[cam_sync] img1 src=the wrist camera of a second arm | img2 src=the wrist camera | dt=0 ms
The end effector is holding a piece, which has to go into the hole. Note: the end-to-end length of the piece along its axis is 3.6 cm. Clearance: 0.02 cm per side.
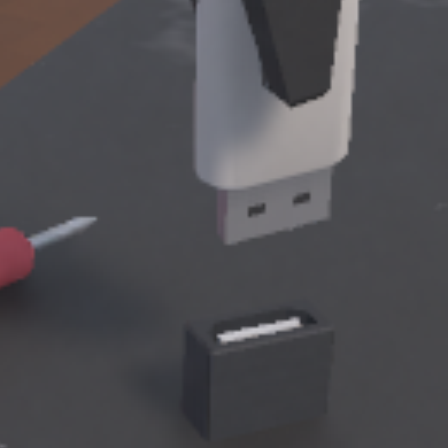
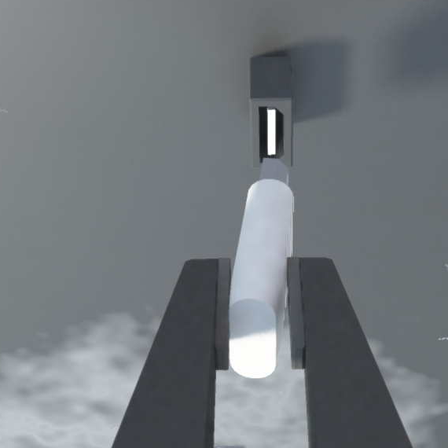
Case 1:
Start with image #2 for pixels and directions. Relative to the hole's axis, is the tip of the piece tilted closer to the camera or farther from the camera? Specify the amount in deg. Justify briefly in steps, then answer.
Tip at (275, 188)
30 mm back along its center line: (257, 308)
If it were straight, that would be at (280, 320)
The difference has a component of 11.2 px closer to the camera
At about 4.02 px/mm, that's 11.2 / 4.02 = 2.8 mm
Its tail end leans asin(2.8 / 30) = 5° that way, so its tip points farther from the camera
Answer: 5° farther
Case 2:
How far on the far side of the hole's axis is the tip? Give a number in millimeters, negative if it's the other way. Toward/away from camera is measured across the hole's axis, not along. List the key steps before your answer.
Image #2: tip at (275, 188), hole at (271, 135)
Image #1: tip at (269, 223), hole at (260, 323)
Let g be the gap along the axis, d the offset away from image #2's camera, and s the offset to the right in image #2
s ≈ 0.5 mm
In image #2 it looks 9.7 mm out along the axis: 0.65 g + 0.76 d = 9.7
In image #1 it looks 0.4 mm across the axis (right is positive): 0.87 d - 0.49 s = 0.4
Solving: g = 14.1 mm, d = 0.7 mm
Answer: 0.7
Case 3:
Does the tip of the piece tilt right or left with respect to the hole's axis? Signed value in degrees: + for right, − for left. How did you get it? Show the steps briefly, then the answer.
Tip at (275, 188)
30 mm back along its center line: (257, 308)
If it were straight, that would be at (280, 320)
The difference has a component of 22.7 px left
At about 6.38 px/mm, that's 22.7 / 6.38 = 3.6 mm
Its tail end leans asin(3.6 / 30) = 7° that way, so its tip points right
Answer: 7
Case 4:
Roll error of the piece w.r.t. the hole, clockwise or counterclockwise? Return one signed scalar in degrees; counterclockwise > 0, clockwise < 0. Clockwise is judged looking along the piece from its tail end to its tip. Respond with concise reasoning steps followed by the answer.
Across its tip, its midline runs from (263, 187) to (288, 189)
Matched to the hole, that would run from (263, 187) to (288, 189)
So it's rolled about 0°
Answer: 0
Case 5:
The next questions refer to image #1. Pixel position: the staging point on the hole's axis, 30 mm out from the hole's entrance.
(274, 105)
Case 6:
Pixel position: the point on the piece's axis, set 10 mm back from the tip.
(272, 154)
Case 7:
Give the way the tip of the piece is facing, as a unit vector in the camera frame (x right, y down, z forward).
[-0.03, 0.75, 0.66]
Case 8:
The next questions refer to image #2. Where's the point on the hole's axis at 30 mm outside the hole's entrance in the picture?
(275, 251)
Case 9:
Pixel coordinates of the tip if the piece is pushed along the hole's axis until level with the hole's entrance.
(274, 137)
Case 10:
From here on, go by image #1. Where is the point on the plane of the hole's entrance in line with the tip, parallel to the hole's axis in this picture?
(263, 321)
